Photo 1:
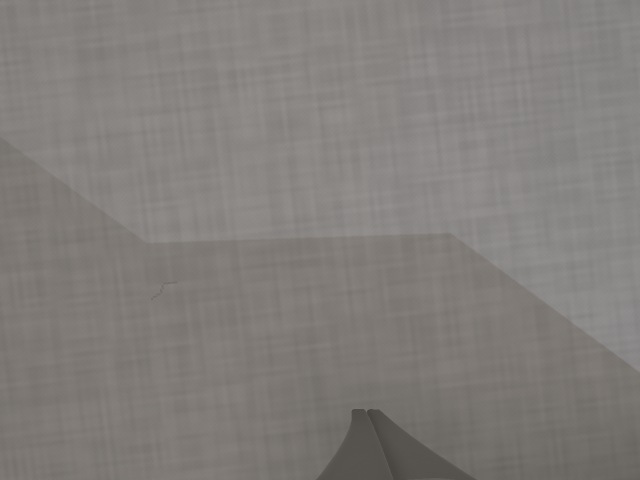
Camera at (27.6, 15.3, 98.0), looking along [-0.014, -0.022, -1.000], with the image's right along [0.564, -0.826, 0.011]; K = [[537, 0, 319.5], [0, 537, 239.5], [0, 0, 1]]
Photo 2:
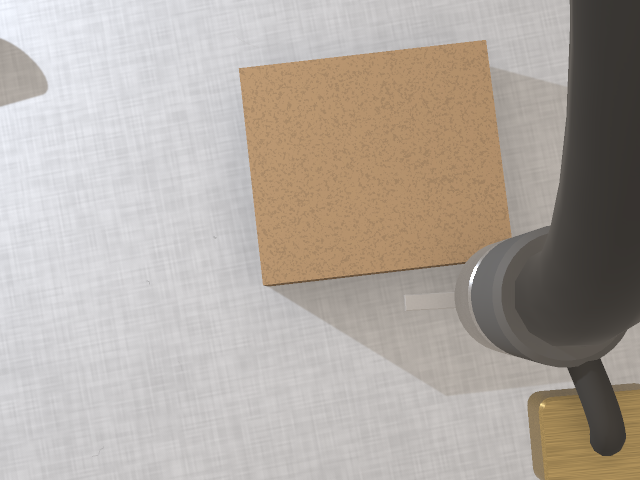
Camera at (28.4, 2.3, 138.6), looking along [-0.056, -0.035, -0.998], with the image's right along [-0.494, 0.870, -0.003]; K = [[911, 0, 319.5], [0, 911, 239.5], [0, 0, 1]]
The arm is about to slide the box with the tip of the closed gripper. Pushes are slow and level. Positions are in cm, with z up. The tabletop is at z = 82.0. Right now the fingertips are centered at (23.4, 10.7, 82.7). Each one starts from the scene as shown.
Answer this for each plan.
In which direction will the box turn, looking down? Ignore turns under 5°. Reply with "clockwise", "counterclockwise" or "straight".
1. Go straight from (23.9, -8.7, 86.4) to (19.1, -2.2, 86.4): clockwise
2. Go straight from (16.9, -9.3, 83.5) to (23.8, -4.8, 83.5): counterclockwise
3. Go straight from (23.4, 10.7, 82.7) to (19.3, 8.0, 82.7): counterclockwise
